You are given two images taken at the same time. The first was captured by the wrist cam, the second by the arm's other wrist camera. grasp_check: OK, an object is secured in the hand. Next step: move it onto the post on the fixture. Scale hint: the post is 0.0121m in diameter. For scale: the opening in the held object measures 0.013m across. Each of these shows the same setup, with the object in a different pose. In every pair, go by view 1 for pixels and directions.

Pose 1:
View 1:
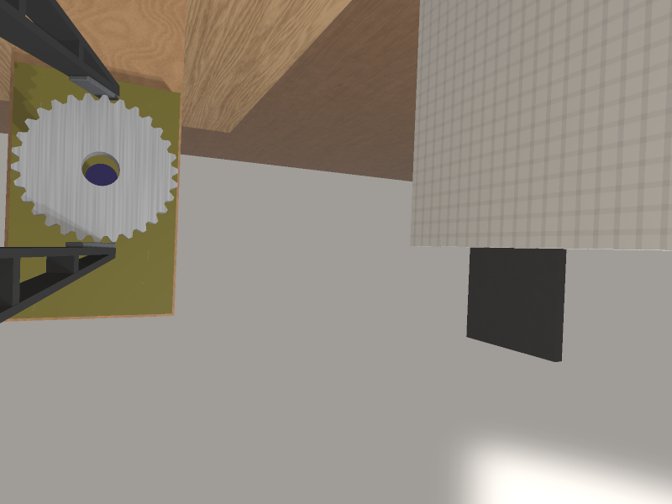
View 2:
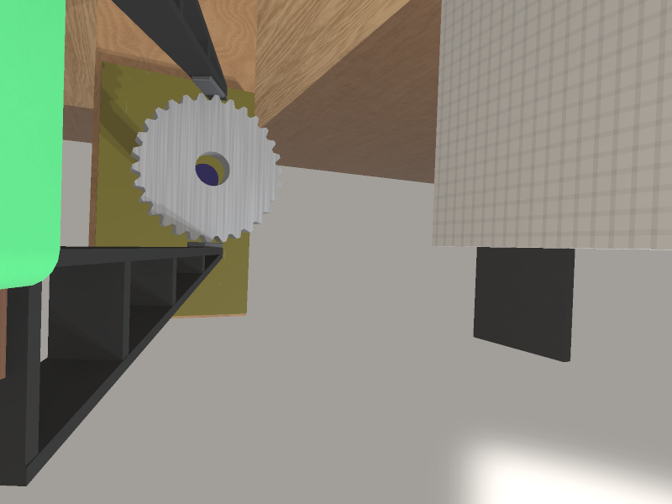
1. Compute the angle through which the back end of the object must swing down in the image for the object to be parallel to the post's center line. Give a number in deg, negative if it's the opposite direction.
0
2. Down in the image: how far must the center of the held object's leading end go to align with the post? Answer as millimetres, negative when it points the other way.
1.4
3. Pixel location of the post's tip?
(101, 178)
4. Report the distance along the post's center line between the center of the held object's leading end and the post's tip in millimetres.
9.0 mm

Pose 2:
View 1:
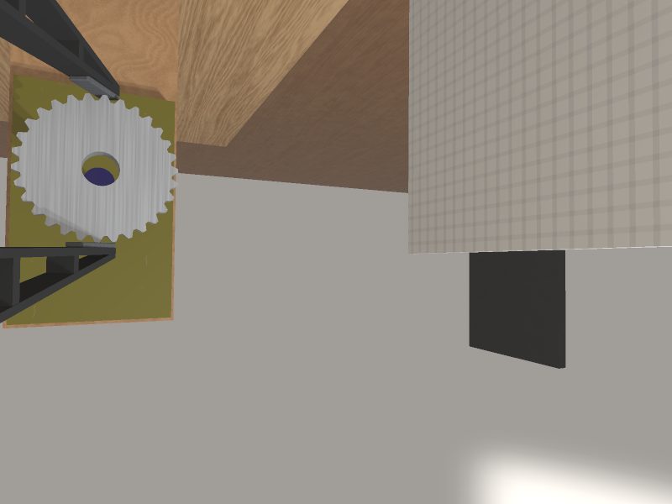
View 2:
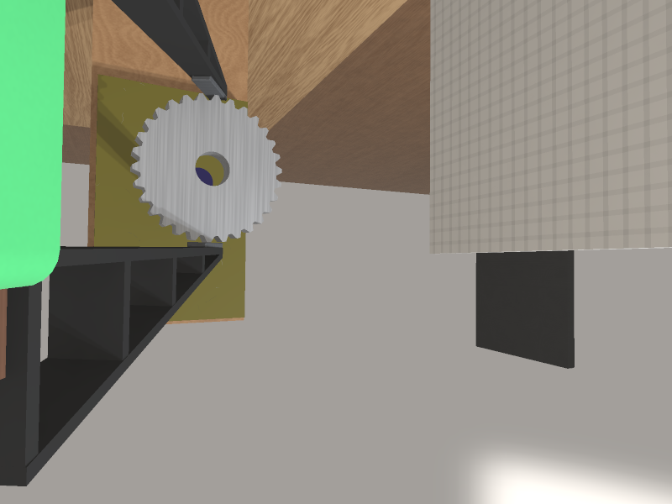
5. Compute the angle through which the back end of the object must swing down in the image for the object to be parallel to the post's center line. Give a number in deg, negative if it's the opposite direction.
-2
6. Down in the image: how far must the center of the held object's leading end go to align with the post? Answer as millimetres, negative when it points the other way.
1.5
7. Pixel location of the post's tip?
(99, 181)
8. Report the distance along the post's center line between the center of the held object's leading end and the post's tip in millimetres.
15.5 mm

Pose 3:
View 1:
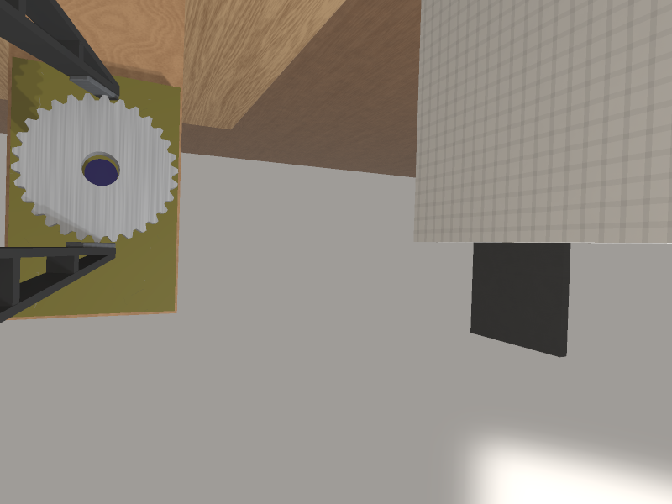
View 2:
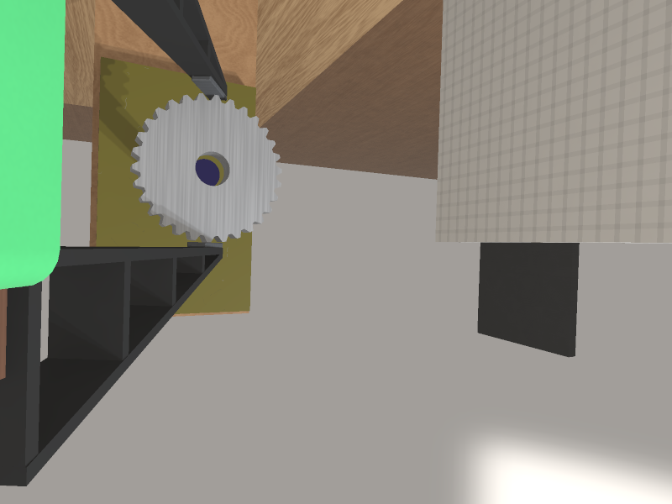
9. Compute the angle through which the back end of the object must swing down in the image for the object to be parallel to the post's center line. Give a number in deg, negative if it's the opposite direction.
0
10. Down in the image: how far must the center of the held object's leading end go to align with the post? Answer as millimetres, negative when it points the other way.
0.0
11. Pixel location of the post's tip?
(101, 173)
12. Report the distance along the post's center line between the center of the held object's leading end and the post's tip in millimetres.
6.0 mm

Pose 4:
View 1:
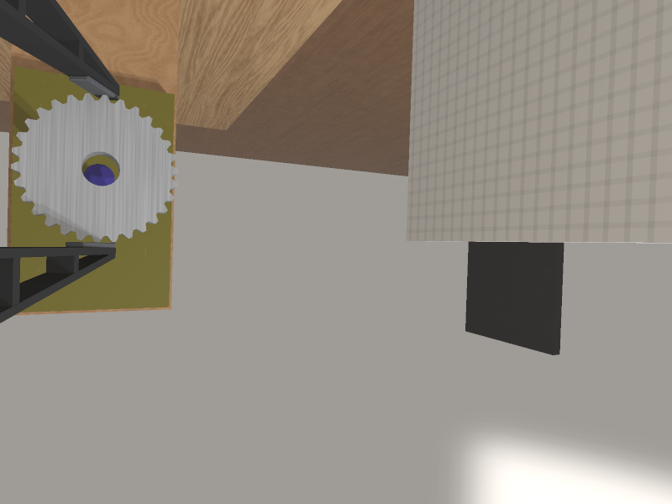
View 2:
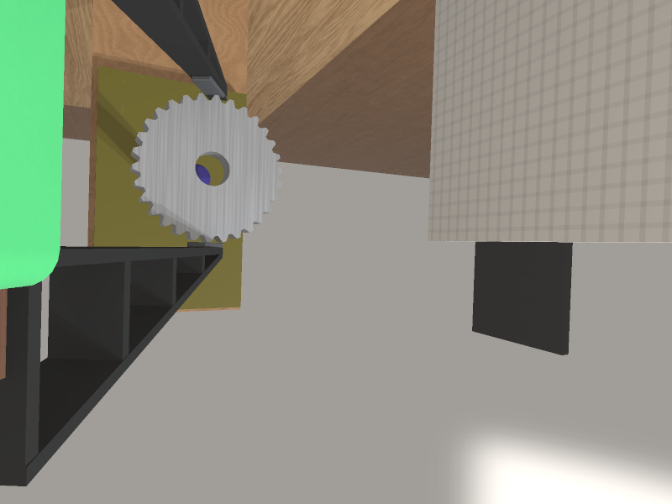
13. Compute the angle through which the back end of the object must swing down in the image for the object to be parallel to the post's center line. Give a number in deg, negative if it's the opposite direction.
0
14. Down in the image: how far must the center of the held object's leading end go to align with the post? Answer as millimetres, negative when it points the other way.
0.0
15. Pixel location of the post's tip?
(99, 177)
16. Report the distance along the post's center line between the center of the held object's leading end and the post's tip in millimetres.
20.6 mm

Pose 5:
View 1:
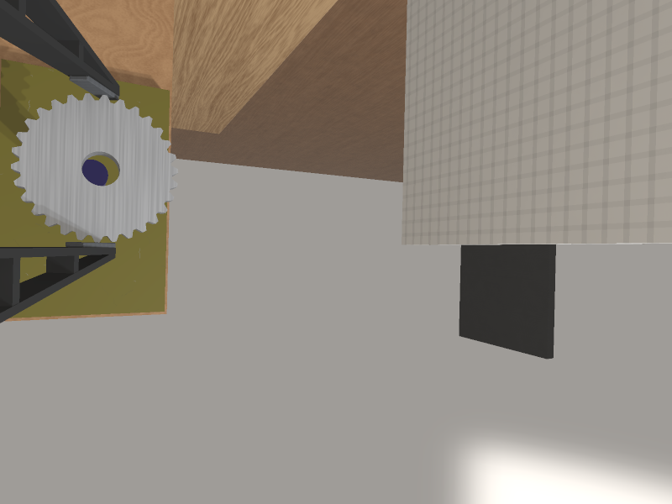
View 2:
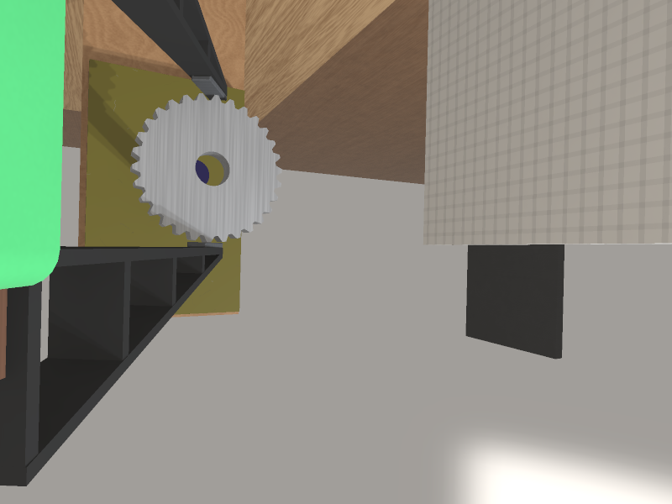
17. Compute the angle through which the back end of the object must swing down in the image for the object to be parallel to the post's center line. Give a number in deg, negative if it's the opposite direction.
-1
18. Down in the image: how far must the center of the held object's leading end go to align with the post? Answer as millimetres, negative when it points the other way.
-0.3
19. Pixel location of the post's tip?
(91, 174)
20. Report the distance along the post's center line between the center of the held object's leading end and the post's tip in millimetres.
10.2 mm
